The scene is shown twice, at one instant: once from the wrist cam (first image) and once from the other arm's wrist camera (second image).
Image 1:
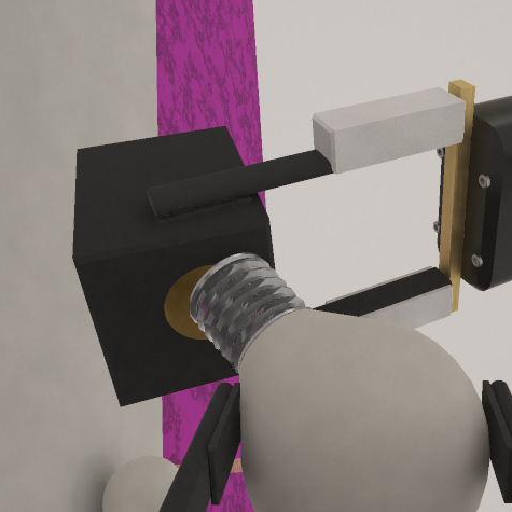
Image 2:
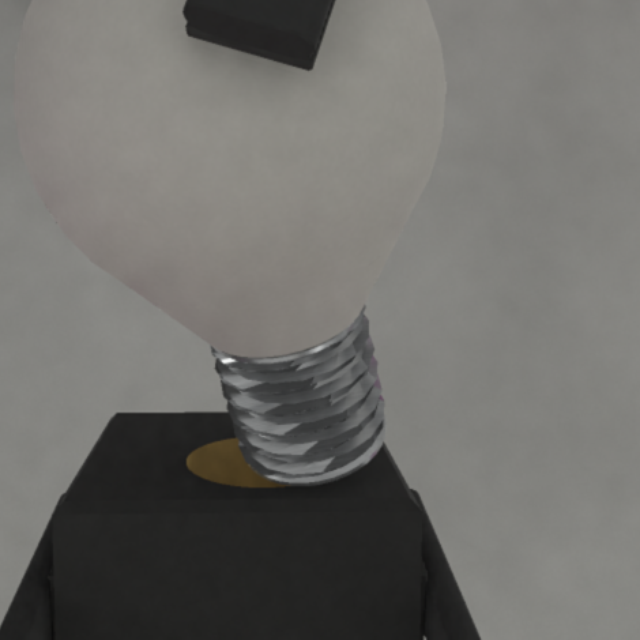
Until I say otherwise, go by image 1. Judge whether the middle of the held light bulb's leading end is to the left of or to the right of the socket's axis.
right
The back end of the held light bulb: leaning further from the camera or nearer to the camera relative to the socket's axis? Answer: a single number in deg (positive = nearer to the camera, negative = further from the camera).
-16
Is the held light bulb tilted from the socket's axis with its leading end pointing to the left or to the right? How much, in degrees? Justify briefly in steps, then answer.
Leading end at [227, 286]
50 mm back along its center line: [339, 413]
If it were straight, that would be at [266, 417]
The difference has a component of 74.7 px to the right
At about 4.38 px/mm, that's 74.7 / 4.38 = 17.1 mm
Its back end leans asin(17.1 / 50) = 20° that way, so its leading end points to the left
So: left, 20°
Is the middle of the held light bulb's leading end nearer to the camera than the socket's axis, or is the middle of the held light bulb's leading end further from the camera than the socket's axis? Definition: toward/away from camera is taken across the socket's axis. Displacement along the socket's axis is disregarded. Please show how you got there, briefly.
Image 1: leading end at [227, 286], socket at [212, 303]
Image 2: leading end at [314, 436], socket at [263, 459]
Let g be the gap along the axis, d the offset away from image 1's camera, and s the offset to the right in image 1
s ≈ 5.2 mm
In image 1 it looks -3.3 mm out along the axis: 0.61 g + 0.79 d - 0.02 s = -3.3
In image 2 it looks 3.7 mm out along the axis: 0.95 g - 0.03 d - 0.32 s = 3.7
Solving: g = 5.4 mm, d = -8.2 mm
So: nearer
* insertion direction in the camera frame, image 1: [-0.34, -0.49, 0.80]
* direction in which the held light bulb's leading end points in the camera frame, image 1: [-0.65, -0.56, 0.51]
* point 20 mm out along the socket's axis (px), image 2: [262, 348]
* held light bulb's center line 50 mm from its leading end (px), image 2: [247, 167]
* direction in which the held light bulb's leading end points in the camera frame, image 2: [0.22, 0.86, 0.45]
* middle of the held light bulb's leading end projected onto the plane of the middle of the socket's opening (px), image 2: [314, 467]
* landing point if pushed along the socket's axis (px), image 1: [223, 276]
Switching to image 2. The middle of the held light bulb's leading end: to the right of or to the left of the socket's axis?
right
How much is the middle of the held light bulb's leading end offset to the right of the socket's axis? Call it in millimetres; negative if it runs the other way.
9.0
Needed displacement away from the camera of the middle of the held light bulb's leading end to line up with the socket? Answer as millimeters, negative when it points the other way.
4.1
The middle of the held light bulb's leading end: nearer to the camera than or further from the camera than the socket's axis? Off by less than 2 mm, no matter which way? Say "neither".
nearer
